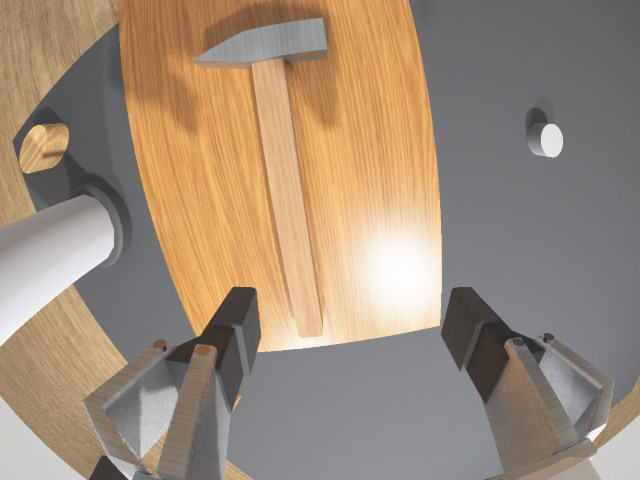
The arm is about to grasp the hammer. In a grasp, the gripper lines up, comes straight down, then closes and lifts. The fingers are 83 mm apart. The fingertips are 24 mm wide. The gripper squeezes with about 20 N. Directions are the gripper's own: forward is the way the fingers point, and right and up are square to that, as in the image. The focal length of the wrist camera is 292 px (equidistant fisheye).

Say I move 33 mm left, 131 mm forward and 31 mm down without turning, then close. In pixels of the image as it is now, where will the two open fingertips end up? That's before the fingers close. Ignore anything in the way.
(253, 258) and (347, 259)

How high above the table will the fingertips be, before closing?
8 mm

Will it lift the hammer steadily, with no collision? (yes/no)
no
